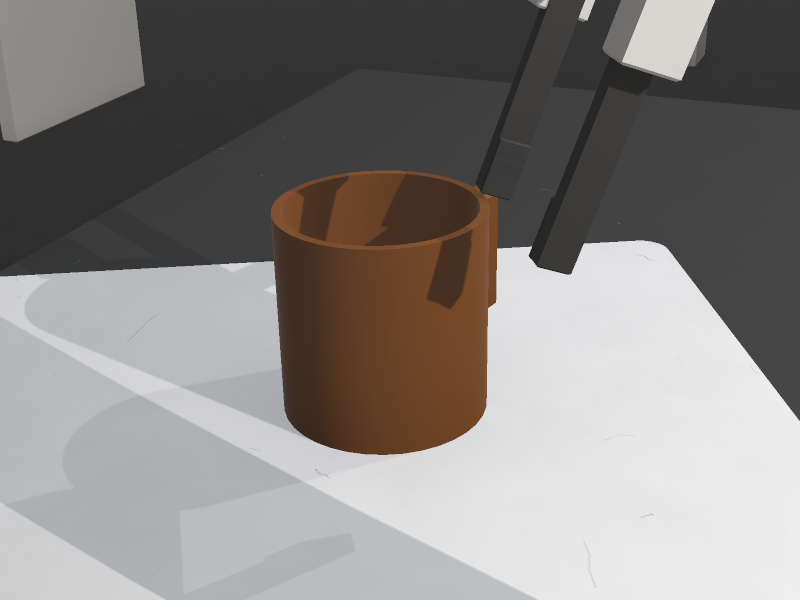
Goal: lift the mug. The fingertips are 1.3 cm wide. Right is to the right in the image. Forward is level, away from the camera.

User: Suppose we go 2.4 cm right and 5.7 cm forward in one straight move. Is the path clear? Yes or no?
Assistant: Yes
